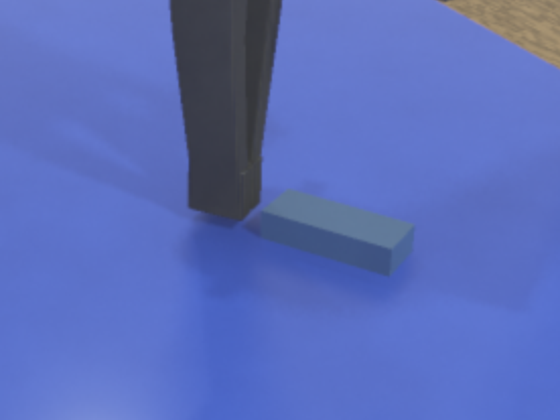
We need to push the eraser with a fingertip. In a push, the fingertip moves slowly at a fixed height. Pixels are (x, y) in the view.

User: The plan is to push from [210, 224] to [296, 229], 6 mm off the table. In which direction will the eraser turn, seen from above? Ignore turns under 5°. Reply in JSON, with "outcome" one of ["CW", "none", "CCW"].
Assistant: {"outcome": "none"}
